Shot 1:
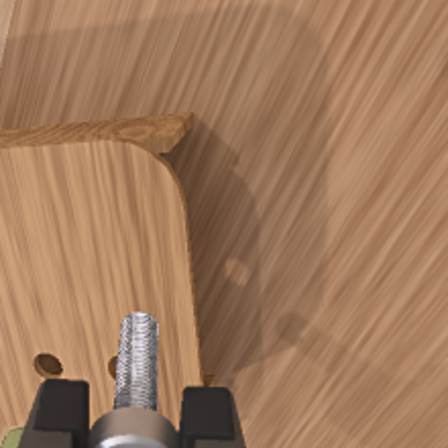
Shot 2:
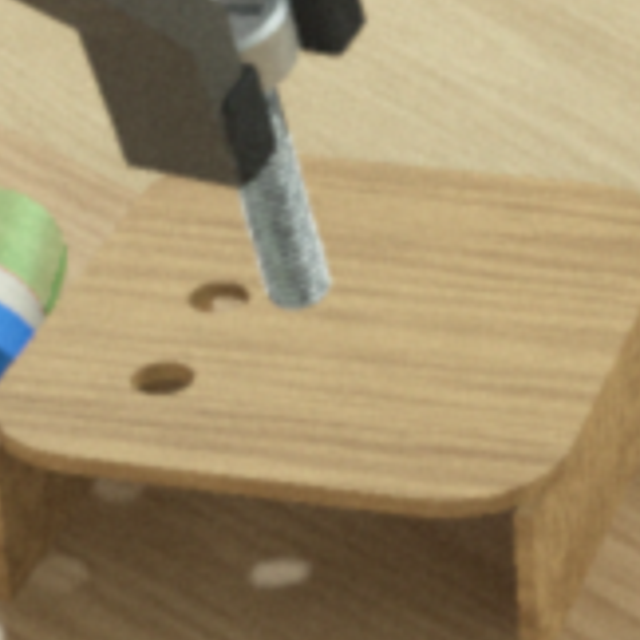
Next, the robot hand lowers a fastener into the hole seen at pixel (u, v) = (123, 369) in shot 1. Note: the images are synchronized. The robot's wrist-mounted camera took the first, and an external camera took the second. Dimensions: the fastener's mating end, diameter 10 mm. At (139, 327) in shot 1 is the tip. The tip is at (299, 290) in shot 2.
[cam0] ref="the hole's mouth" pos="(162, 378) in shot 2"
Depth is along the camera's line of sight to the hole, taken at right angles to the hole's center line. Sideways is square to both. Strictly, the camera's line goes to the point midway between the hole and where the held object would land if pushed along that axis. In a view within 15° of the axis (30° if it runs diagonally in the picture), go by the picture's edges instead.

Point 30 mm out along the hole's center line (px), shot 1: (92, 422)
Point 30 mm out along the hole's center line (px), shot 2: (146, 216)
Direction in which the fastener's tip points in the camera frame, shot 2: [0.19, 0.75, 0.63]
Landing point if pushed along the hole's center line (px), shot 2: (312, 464)
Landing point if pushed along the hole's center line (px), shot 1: (170, 275)

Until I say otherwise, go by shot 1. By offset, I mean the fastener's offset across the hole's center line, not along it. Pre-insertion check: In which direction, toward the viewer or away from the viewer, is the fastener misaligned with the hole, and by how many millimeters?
Toward the viewer, 38 mm

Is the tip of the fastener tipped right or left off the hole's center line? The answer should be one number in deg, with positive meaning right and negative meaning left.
-14

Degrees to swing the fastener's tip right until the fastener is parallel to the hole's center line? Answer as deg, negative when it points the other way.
14

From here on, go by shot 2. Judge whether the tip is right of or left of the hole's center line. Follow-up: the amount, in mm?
23 mm right

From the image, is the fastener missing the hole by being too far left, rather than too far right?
No
